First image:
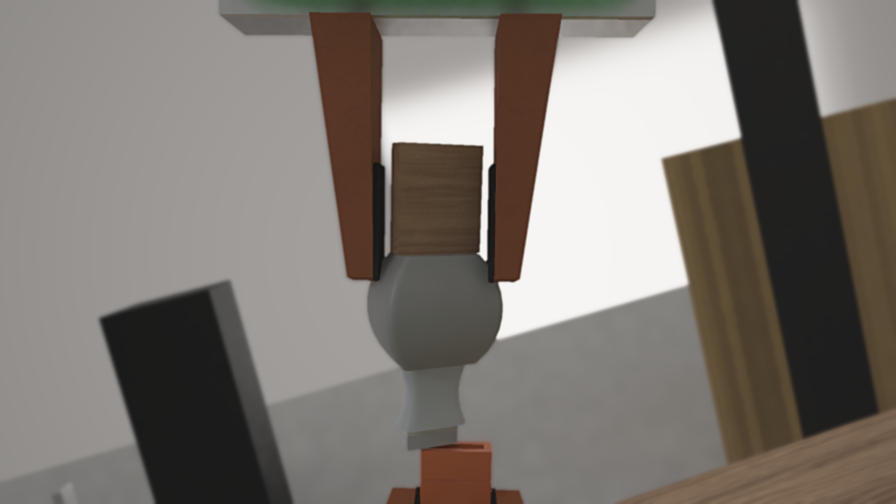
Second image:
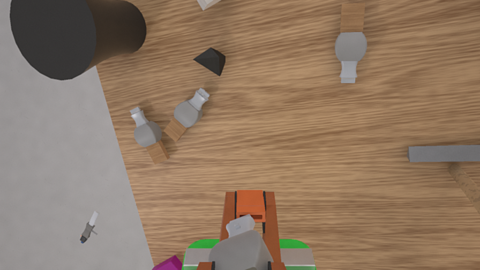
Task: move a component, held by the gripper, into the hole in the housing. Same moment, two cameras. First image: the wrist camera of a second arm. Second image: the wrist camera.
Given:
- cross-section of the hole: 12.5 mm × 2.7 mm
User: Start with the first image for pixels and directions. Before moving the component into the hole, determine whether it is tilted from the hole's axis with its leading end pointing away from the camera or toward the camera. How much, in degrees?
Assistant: away, 4°

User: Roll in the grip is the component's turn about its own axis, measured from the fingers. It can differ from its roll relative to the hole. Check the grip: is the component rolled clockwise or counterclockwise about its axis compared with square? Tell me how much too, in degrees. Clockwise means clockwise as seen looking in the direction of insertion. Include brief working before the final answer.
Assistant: Across its leading end, its midline runs from [406, 448] to [454, 441]
Square in the fingers, that would run from [405, 444] to [456, 445]
So it's rolled about 24° counterclockwise
=> counterclockwise, 24°

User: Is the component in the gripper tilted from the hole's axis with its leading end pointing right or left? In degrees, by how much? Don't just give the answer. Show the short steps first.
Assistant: Leading end at [430, 445]
50 mm back along its center line: [436, 222]
If it were straight, that would be at [432, 221]
The difference has a component of 3.4 px right
At about 4.64 px/mm, that's 3.4 / 4.64 = 0.7 mm
Its tail end leans asin(0.7 / 50) = 1° that way, so its leading end points left
=> left, 1°

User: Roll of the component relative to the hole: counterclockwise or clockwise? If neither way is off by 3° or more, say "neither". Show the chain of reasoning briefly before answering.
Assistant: Across its leading end, its midline runs from [406, 448] to [454, 441]
Matched to the hole, that would run from [405, 444] to [456, 445]
So it's rolled about 24° counterclockwise
=> counterclockwise

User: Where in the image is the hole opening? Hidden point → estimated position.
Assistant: [456, 446]

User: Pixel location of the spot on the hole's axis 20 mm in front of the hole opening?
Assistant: [457, 358]

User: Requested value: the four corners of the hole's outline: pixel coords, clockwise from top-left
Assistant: [428, 443], [483, 444], [484, 449], [428, 448]

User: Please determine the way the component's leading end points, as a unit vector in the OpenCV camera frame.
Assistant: [-0.03, 0.99, 0.14]

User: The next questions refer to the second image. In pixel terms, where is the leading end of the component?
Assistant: [240, 219]

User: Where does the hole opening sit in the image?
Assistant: [250, 217]

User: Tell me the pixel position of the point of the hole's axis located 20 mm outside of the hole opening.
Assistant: [252, 239]

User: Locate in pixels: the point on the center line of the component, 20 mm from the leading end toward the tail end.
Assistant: [240, 244]

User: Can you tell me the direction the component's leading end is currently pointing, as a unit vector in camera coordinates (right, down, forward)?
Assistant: [-0.01, -0.37, 0.93]

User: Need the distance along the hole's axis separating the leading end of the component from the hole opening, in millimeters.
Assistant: 0.6 mm

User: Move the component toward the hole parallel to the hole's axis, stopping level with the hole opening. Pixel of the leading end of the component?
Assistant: [240, 218]

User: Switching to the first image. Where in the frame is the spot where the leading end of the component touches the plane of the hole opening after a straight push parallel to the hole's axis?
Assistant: [430, 447]

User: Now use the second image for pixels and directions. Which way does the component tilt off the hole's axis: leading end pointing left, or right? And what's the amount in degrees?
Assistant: left, 1°

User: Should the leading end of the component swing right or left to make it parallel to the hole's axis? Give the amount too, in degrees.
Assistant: right, 1°
